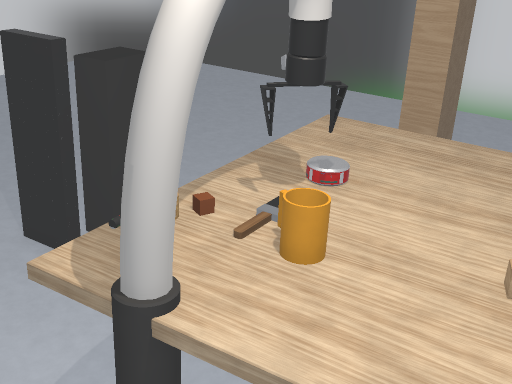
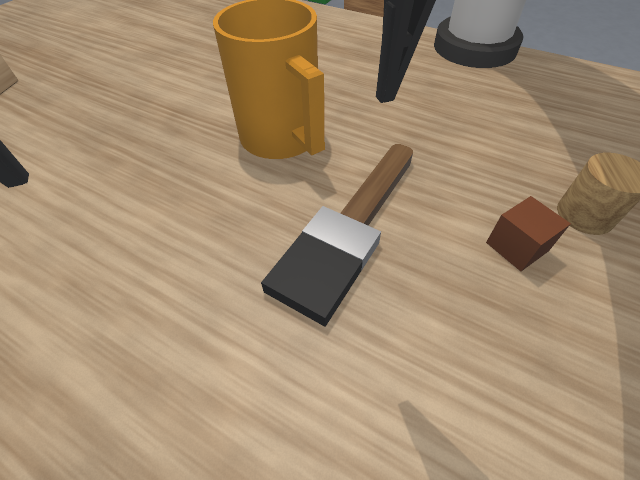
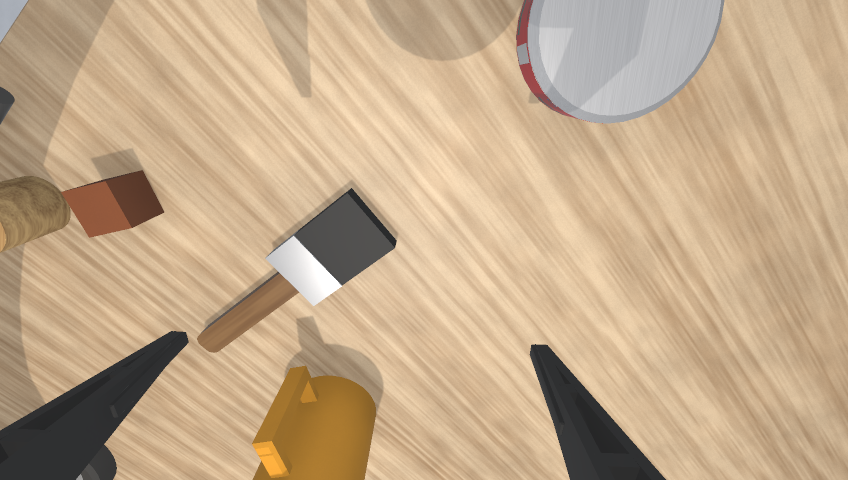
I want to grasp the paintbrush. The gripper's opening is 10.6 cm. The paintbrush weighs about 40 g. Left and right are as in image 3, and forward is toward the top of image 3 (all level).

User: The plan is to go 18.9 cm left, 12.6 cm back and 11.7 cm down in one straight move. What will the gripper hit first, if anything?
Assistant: Nothing
